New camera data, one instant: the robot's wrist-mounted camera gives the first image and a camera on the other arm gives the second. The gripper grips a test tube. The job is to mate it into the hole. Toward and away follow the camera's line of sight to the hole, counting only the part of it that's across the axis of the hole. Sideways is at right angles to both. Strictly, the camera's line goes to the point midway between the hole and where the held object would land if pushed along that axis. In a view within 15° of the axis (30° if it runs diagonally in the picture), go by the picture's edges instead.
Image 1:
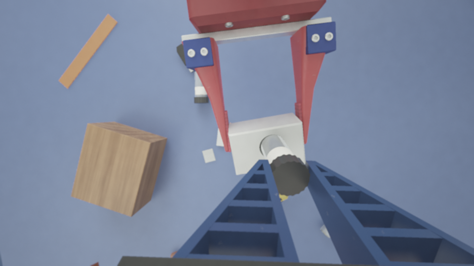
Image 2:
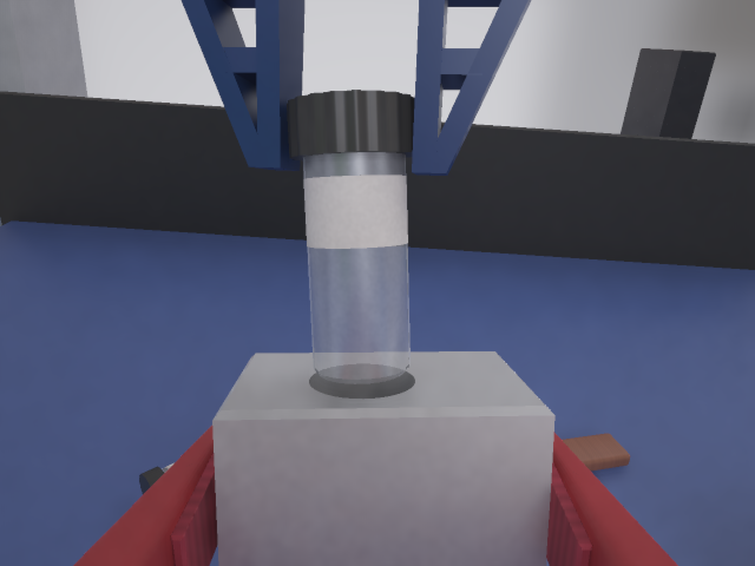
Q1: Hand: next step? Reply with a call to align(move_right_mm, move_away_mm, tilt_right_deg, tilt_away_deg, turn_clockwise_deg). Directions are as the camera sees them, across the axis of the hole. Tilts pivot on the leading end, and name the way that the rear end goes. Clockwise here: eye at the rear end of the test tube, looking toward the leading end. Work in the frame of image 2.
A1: align(0.0, 2.1, 2, -1, 0)
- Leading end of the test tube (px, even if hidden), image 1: (272, 145)
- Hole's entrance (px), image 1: (272, 146)
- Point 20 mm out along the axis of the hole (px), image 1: (277, 160)
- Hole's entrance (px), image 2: (362, 379)
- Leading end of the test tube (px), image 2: (362, 369)
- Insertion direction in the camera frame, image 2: [0.00, 0.99, 0.15]
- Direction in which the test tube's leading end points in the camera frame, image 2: [0.03, 0.99, 0.15]
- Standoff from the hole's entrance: 2.4 mm
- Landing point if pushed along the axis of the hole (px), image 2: (362, 383)
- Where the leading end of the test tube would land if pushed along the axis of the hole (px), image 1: (272, 144)
